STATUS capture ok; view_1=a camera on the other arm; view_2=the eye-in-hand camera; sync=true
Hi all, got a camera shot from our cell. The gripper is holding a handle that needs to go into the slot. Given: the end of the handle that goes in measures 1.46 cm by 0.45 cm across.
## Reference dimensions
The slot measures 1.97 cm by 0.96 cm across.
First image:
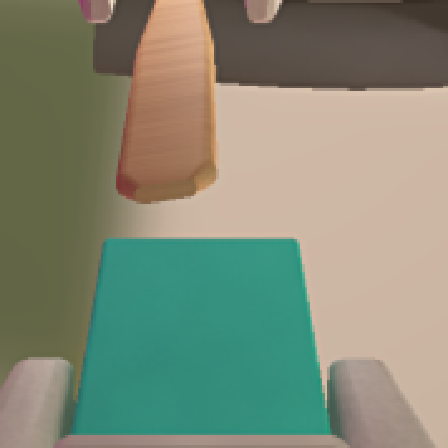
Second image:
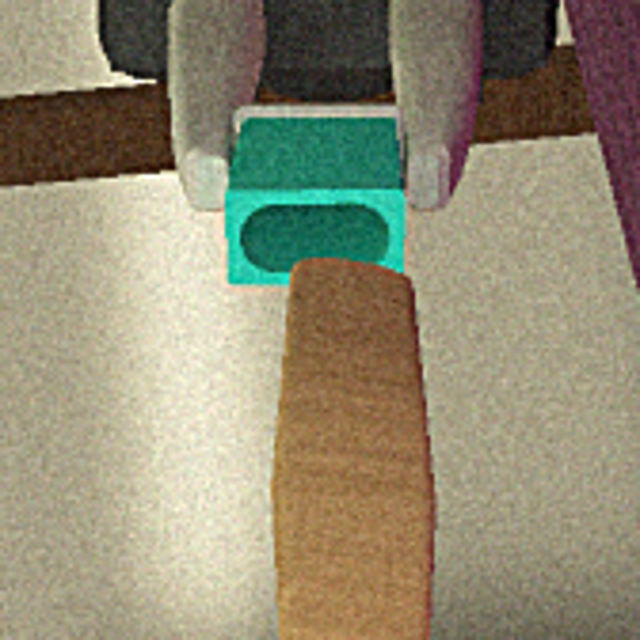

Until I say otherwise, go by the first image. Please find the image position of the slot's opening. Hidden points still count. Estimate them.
(200, 287)
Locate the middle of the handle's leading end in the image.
(165, 191)
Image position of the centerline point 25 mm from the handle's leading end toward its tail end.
(170, 119)
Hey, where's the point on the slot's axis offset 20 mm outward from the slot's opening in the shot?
(200, 209)
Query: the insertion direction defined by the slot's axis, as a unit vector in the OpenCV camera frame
[0.00, 0.26, -0.97]
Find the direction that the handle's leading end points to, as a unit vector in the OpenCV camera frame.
[0.00, 0.26, -0.97]
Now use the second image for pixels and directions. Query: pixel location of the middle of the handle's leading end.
(352, 271)
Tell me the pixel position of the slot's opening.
(315, 238)
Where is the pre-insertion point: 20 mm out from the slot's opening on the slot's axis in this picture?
(312, 293)
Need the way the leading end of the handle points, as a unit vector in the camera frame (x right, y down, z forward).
[0.01, -0.29, 0.96]
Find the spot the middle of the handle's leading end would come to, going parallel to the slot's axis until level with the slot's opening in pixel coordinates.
(351, 218)
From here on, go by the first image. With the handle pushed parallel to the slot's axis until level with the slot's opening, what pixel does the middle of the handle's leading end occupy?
(160, 267)
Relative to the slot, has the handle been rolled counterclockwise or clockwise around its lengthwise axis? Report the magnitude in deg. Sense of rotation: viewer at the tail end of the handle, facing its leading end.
9° clockwise
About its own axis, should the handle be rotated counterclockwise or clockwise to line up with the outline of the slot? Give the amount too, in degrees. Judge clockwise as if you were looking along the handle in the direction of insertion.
9° counterclockwise
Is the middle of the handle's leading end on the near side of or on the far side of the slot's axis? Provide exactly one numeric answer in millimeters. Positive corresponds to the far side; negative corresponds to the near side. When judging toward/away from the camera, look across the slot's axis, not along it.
-2.5
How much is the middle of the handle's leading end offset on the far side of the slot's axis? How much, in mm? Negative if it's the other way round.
-2.5
